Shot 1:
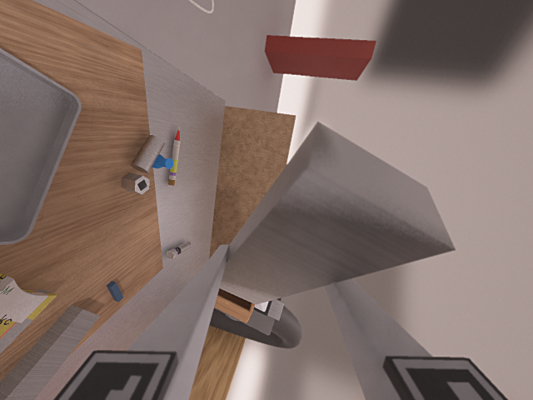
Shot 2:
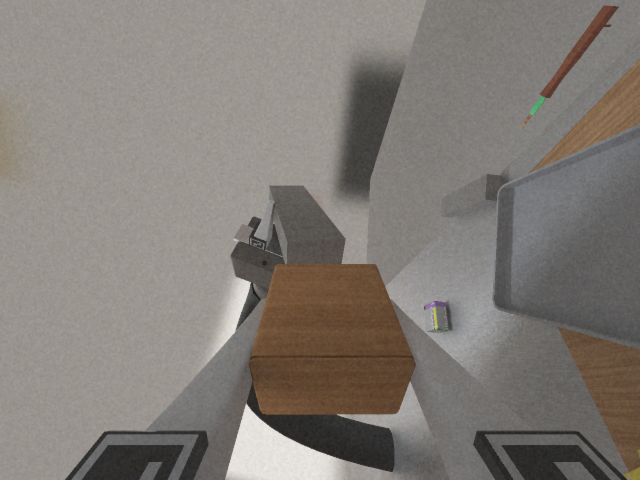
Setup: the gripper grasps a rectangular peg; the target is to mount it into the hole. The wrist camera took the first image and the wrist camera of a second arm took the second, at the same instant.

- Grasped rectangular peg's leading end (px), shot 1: (237, 279)
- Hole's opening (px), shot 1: (234, 285)
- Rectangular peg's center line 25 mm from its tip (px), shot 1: (249, 271)
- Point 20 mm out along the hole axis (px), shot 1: (234, 278)
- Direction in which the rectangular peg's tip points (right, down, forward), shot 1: [-0.38, 0.55, 0.74]
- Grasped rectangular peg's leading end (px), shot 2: (316, 254)
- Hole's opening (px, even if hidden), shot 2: (325, 288)
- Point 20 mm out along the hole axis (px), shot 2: (324, 262)
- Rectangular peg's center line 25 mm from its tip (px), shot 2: (306, 234)
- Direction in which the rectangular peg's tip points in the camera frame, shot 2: [0.27, 0.46, -0.84]
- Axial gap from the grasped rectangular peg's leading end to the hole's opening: 32.9 mm
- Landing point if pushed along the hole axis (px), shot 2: (316, 294)
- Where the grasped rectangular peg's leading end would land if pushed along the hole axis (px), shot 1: (236, 292)

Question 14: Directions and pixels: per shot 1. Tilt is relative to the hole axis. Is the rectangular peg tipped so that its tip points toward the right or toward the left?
Its tip points toward the left.

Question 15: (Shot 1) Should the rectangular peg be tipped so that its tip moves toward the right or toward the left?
Its tip should move toward the right.

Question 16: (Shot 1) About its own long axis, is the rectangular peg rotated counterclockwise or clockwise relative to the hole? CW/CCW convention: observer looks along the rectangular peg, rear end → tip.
Counterclockwise

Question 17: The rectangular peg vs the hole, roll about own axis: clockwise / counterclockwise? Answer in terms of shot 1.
Counterclockwise

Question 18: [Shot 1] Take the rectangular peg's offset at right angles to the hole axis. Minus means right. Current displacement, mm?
-2.6 mm

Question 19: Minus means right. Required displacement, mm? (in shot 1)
2.6 mm

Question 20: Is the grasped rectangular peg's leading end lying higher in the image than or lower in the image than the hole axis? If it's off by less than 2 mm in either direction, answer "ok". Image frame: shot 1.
Lower

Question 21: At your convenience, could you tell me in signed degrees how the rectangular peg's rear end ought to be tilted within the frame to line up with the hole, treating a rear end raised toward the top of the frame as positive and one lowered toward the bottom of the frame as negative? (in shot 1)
+6°

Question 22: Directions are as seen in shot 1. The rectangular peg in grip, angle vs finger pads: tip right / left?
Left

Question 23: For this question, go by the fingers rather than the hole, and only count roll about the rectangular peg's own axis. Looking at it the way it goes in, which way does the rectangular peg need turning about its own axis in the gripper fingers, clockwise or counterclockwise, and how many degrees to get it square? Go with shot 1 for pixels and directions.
17° counterclockwise

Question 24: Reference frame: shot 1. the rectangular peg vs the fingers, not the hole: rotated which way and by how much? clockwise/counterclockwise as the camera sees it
clockwise, 17°

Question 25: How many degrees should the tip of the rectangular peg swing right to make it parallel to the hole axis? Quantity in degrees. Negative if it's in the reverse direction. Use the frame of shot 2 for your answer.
-16

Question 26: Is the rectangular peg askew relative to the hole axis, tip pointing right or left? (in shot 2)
Right

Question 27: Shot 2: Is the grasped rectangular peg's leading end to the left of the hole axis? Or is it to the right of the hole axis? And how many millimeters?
4.4 mm left

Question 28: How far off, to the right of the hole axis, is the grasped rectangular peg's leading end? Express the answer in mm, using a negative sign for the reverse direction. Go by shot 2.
-4.4
